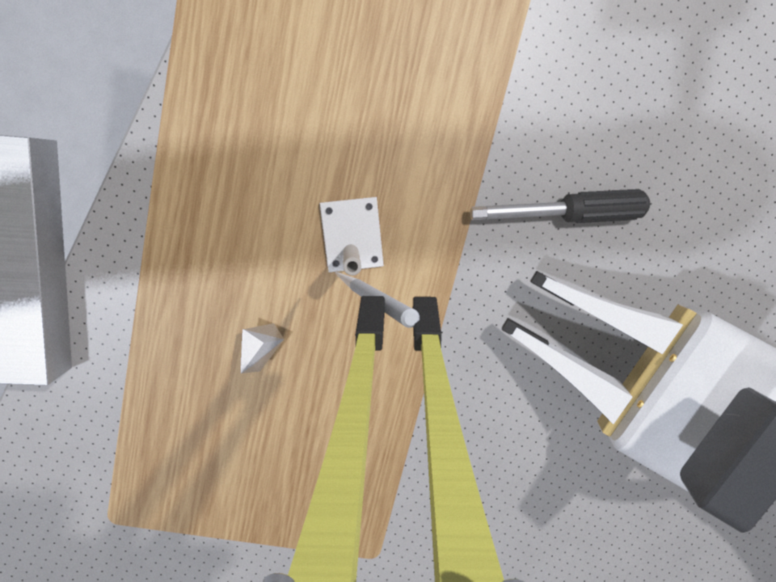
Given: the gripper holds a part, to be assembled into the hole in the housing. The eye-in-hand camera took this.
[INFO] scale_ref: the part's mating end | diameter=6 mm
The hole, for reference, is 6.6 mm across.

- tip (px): (336, 273)
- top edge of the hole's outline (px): (352, 260)
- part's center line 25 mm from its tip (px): (345, 278)
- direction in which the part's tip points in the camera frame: [-0.28, -0.15, 0.95]
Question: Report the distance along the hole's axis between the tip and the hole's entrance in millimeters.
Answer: Can't tell exactly when looking along the axis: roughly 0 to 18 mm. A side view would settle it.
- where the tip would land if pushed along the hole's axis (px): (336, 272)
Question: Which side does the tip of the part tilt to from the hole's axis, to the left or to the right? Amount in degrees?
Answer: 11° left
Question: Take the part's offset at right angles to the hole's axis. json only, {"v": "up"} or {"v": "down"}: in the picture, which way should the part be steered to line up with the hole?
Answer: {"v": "up"}
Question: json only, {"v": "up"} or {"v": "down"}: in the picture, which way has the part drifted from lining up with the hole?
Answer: {"v": "down"}
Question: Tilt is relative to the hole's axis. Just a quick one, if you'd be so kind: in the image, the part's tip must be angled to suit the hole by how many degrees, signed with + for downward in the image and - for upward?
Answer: -4°
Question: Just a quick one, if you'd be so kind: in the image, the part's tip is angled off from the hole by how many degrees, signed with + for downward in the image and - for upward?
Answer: +4°
